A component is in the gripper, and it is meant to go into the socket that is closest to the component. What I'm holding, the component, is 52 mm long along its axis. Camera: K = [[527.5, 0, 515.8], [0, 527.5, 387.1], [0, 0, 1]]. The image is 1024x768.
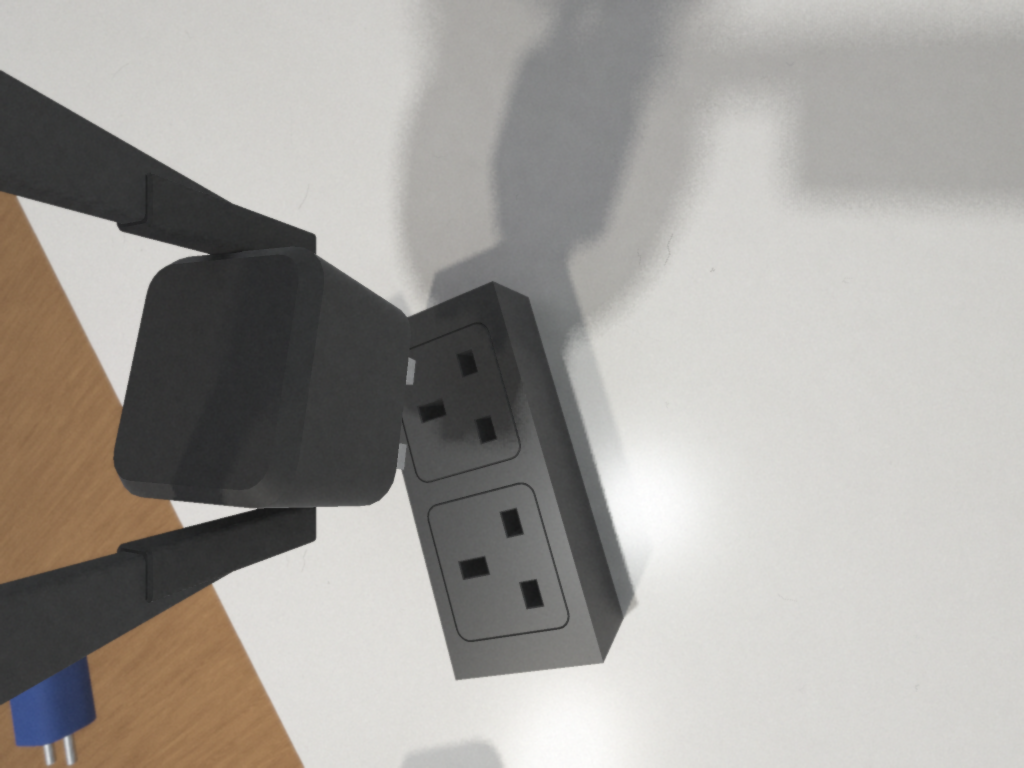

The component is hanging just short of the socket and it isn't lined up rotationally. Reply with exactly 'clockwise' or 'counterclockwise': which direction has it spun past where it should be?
clockwise
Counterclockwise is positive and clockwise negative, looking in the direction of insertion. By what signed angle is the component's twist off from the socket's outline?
-17°
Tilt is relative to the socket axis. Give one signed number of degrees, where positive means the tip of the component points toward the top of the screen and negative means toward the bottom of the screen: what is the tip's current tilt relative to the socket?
-11
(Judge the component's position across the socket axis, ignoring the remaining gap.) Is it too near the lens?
No
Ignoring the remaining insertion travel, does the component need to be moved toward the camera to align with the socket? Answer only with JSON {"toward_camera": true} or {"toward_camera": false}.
{"toward_camera": true}
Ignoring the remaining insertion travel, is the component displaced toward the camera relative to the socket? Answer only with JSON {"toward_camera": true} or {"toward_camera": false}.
{"toward_camera": false}
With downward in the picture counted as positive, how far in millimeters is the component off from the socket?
+1.2 mm
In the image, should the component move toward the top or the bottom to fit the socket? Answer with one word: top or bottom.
top
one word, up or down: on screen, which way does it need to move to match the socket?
up
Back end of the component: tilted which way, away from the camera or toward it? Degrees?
Toward the camera, 4°
